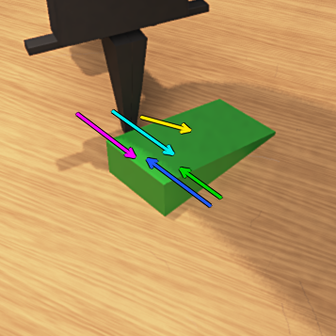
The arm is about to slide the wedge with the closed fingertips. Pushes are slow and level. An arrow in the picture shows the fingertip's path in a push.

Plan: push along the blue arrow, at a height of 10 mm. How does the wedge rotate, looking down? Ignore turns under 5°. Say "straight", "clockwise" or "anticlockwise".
clockwise
